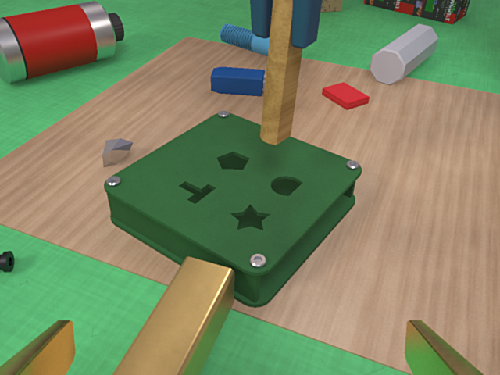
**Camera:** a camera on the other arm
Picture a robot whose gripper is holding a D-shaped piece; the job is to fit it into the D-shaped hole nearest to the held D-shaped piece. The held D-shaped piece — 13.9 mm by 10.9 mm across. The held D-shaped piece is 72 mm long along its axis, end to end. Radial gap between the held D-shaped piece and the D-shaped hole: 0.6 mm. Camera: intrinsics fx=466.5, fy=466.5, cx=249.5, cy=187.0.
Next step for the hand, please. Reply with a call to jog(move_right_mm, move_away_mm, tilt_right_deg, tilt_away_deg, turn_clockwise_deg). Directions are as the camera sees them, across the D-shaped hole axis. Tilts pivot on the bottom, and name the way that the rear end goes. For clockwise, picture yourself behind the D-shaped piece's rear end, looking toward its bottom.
jog(6.7, -1.4, -2, -3, 0)
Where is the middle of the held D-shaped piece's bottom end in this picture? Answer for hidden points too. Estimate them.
(276, 137)
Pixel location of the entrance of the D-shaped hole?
(287, 185)
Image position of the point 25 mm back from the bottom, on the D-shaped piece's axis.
(282, 82)
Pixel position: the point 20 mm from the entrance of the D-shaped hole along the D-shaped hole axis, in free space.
(290, 148)
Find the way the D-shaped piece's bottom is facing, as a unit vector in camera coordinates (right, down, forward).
[-0.07, 0.82, 0.57]
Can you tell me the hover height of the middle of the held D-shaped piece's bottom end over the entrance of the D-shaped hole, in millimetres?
24.6
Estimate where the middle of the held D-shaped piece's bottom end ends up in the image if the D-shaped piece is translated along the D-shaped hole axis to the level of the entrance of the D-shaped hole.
(272, 182)
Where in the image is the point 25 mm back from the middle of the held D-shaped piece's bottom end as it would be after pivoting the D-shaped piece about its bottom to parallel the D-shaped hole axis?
(279, 83)
